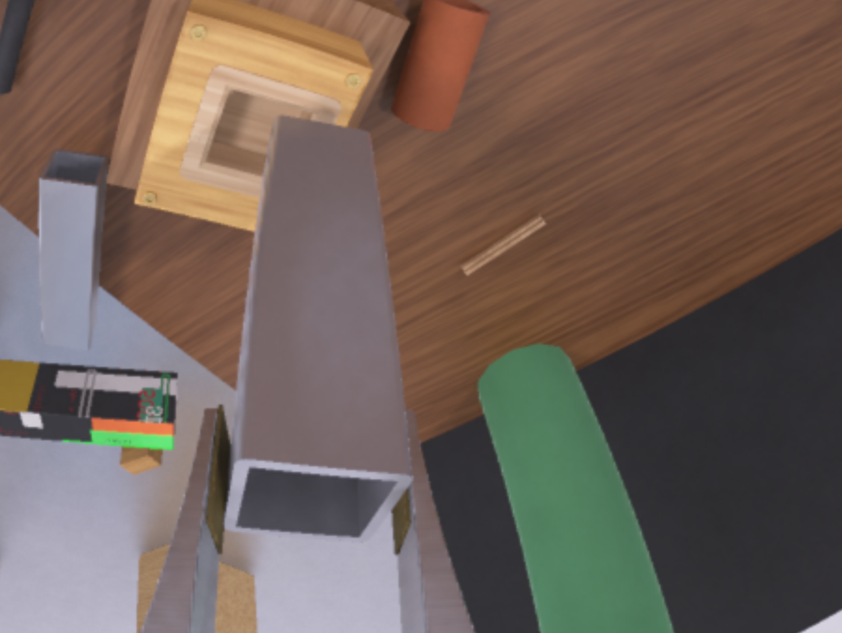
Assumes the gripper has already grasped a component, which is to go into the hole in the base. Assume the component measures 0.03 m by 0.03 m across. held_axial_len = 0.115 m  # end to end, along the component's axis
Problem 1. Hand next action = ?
Swing the component's rear end 6° right, pivoting on its tip. Turn it 10° clockwise, as seen from its rear end. Shift the component 17.6 mm left and 3.0 mm away from the camera. Then push it straight in.
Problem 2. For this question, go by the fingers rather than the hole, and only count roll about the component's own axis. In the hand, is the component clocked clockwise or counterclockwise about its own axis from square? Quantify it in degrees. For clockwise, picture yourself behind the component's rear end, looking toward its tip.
11° clockwise
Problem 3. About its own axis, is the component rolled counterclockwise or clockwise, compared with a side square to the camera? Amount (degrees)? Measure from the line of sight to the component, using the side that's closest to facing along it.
11° clockwise
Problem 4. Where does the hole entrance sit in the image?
(258, 140)
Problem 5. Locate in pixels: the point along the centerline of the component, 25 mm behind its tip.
(313, 209)
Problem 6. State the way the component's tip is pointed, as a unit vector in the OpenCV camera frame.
[-0.01, -0.76, 0.65]
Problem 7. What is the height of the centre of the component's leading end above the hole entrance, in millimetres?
26.3
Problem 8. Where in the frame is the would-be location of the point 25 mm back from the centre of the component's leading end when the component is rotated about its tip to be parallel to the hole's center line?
(321, 206)
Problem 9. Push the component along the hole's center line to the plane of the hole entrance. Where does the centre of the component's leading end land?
(307, 127)
